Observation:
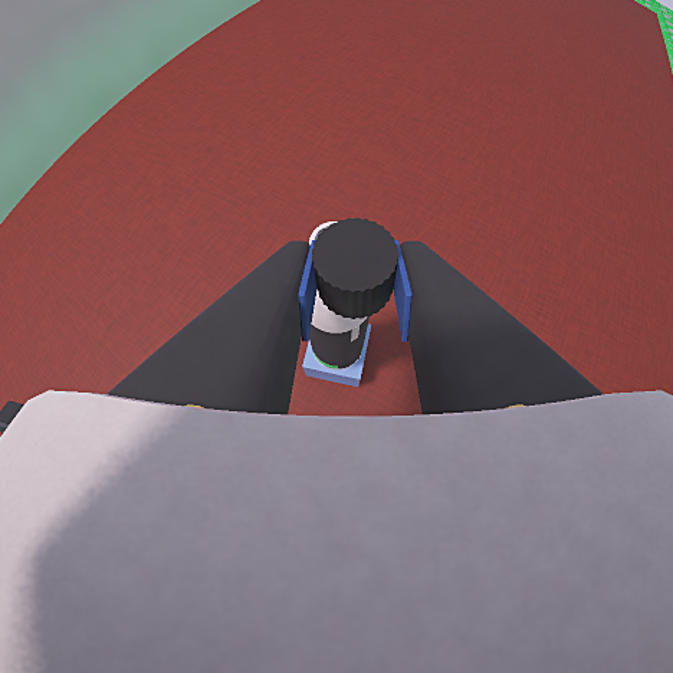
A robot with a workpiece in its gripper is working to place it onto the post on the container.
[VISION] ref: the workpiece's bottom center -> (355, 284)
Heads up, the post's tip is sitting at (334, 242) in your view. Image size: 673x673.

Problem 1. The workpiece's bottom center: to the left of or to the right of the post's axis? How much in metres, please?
0.0063 m right

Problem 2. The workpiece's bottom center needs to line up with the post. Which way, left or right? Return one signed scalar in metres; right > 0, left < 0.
-0.0063

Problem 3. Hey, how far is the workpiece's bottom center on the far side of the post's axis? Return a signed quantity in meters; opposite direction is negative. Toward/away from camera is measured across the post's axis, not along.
-0.0153

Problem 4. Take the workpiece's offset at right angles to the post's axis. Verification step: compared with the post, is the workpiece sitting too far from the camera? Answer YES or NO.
NO
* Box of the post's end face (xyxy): [309, 220, 360, 265]
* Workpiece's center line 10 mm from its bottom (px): (355, 266)
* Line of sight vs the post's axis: 30 degrees
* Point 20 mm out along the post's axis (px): (334, 204)
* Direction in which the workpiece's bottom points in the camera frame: [0.00, 0.54, 0.84]
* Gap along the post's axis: 0.0032 m
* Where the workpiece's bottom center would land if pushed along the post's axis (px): (354, 288)
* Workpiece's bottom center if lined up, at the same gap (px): (334, 237)
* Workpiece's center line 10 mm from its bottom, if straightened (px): (356, 268)
